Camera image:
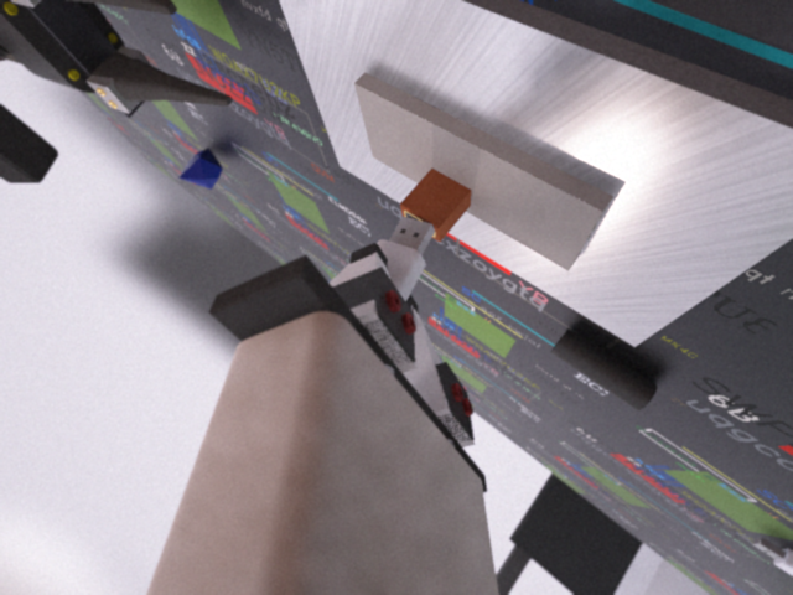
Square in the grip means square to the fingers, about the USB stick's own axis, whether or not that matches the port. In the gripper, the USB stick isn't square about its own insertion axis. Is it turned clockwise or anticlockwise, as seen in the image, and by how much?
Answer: clockwise, 17.5°
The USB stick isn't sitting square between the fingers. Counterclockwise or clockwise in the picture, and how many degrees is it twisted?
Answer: Clockwise, 17.5°
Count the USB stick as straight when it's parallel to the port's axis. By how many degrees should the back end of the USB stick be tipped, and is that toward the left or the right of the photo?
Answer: 10.2°, toward the left.
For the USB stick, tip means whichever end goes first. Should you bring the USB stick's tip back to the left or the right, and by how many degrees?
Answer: The right, 10.2°
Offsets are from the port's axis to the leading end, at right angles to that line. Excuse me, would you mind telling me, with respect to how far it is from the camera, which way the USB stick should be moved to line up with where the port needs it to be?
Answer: Farther from the camera
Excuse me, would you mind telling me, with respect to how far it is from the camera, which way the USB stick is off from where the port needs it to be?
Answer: Too near the camera
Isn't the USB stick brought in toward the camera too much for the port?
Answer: Yes
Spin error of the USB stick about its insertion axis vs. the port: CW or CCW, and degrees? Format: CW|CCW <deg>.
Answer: CCW 12.7
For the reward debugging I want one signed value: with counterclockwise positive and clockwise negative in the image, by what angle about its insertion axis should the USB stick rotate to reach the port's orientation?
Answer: -12.7°
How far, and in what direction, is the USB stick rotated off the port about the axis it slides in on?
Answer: 12.7 degrees counterclockwise
